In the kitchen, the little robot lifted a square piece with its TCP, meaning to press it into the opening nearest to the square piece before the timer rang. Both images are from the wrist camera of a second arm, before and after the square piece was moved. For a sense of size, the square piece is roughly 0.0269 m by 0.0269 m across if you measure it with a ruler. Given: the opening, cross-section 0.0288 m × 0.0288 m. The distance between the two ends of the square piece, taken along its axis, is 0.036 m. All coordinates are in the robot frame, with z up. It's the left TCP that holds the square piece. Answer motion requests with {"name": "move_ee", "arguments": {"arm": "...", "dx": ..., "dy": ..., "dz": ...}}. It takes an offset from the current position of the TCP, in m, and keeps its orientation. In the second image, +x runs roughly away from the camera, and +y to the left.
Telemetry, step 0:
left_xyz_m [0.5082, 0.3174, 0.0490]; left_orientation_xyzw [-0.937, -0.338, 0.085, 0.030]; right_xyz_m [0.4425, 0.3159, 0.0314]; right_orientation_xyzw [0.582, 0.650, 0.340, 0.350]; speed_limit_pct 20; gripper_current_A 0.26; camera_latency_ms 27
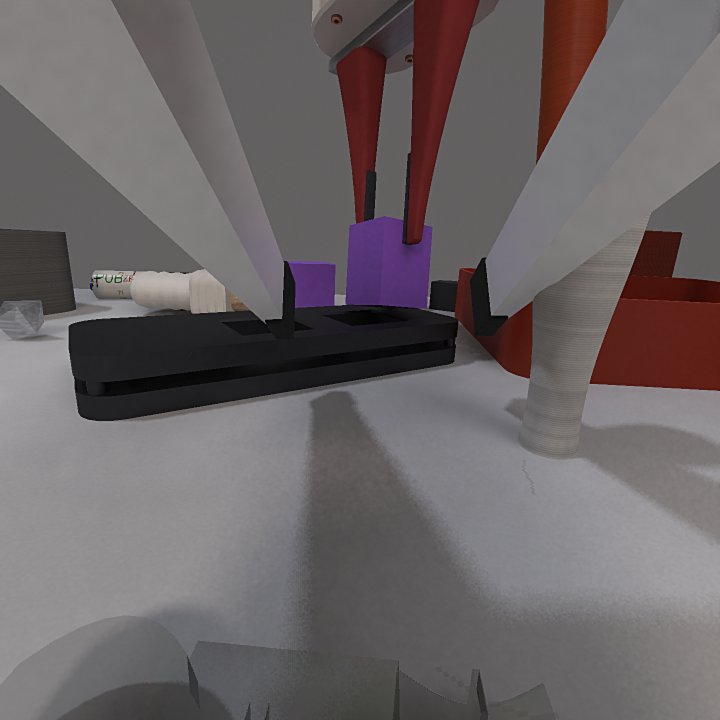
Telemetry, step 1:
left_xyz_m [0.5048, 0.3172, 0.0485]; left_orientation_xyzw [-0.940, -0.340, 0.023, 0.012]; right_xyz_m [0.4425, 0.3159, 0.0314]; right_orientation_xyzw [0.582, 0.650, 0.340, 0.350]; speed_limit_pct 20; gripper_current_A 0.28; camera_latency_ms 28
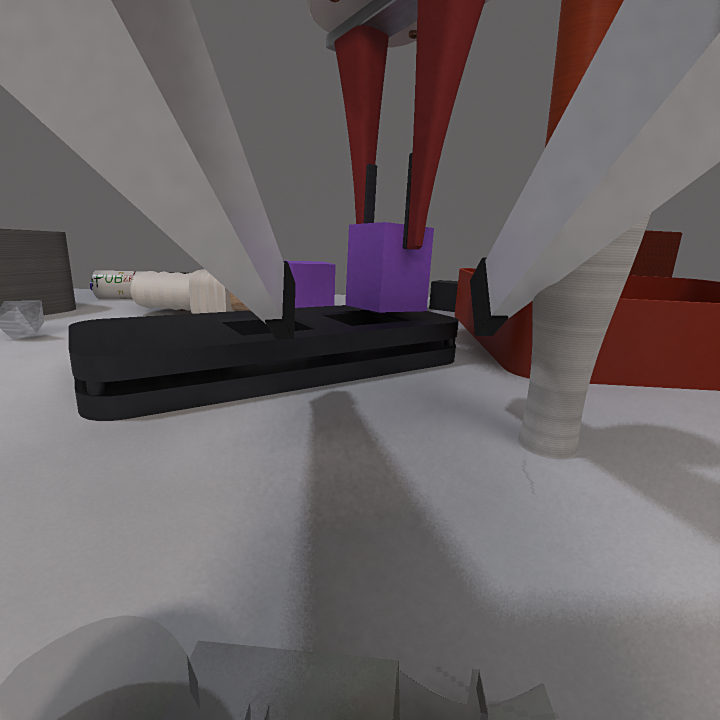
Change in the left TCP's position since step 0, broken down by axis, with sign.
[-0.0034, -0.0002, -0.0005]
